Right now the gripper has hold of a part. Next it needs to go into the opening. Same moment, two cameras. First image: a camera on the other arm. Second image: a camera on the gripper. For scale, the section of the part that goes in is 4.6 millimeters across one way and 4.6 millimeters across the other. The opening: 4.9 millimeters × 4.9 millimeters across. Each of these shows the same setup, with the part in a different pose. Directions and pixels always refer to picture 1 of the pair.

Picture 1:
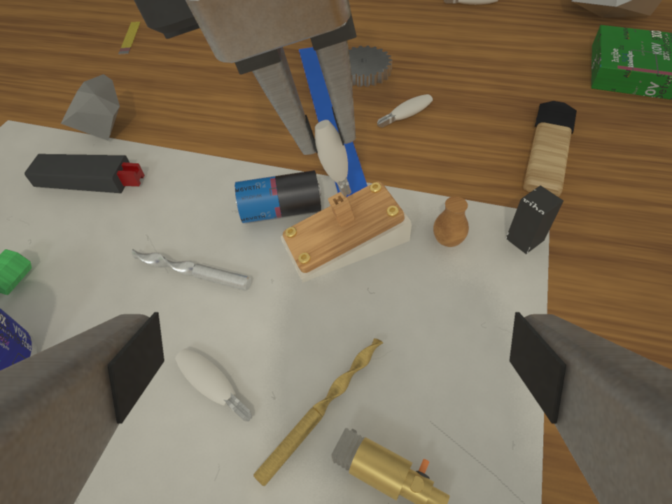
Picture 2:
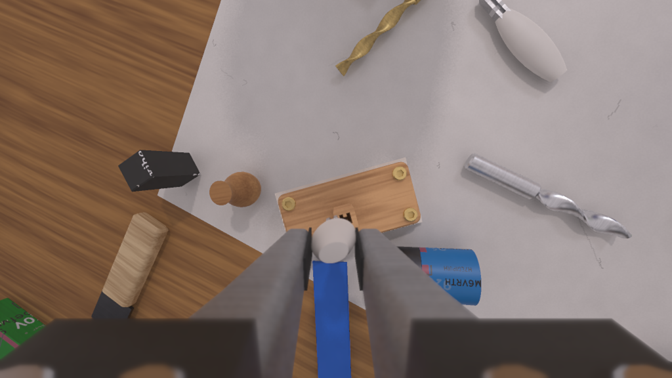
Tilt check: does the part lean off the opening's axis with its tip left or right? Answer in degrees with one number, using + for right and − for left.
0
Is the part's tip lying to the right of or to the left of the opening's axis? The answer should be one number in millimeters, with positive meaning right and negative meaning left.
5.5
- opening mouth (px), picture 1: (338, 200)
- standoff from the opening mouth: 2.2 mm

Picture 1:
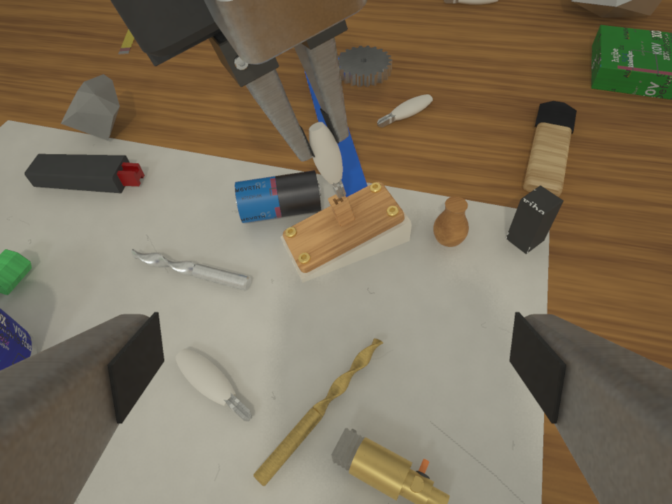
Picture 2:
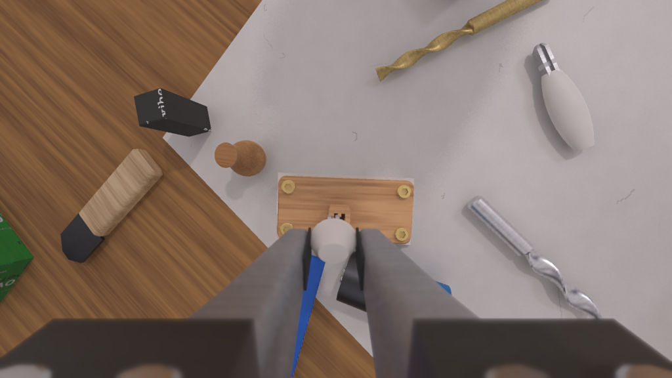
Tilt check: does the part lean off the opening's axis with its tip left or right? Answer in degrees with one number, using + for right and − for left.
0
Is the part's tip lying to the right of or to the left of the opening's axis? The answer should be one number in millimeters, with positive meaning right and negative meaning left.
2.5
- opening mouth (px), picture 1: (338, 200)
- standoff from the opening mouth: 1.5 mm

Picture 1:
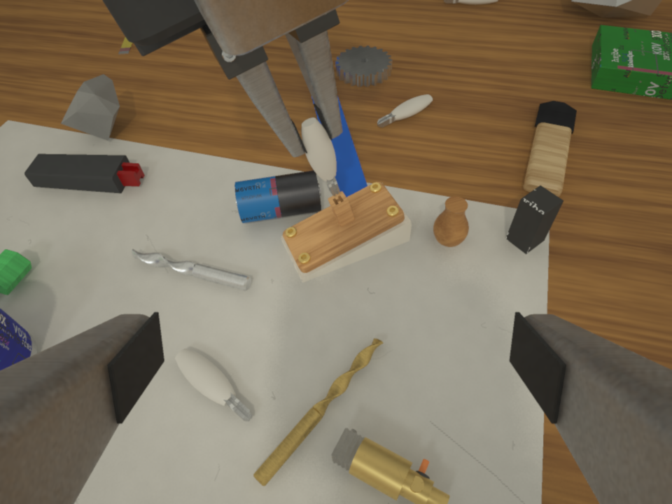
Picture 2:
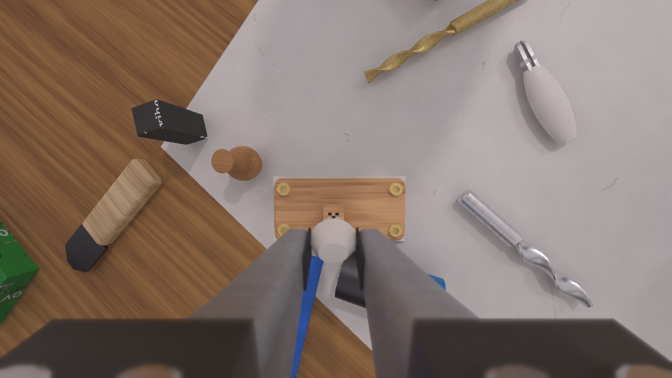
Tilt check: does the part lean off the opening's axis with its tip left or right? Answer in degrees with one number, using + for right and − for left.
0
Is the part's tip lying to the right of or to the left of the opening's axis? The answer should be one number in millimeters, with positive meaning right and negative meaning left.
0.0
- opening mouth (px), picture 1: (338, 200)
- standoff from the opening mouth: 5.8 mm

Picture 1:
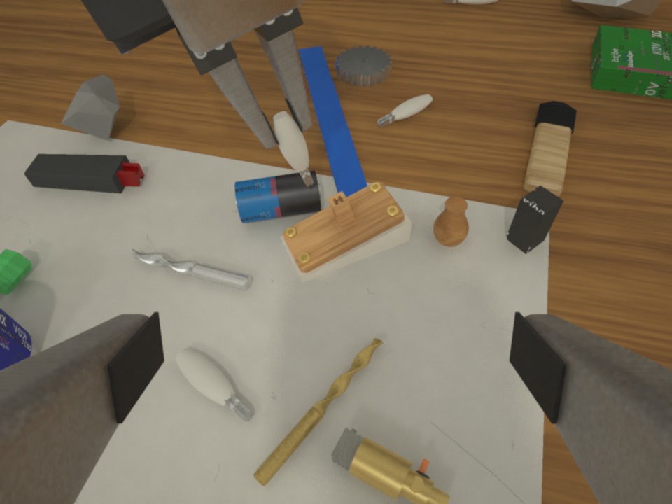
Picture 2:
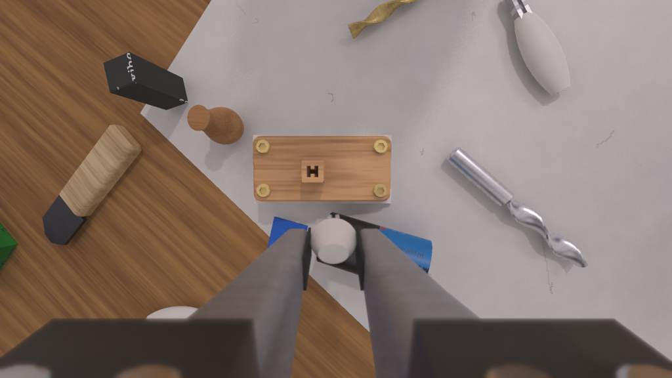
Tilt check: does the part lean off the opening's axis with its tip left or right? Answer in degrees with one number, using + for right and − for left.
0
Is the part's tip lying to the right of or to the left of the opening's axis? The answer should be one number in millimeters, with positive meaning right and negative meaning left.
-11.4
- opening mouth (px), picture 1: (338, 200)
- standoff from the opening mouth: 0.2 mm
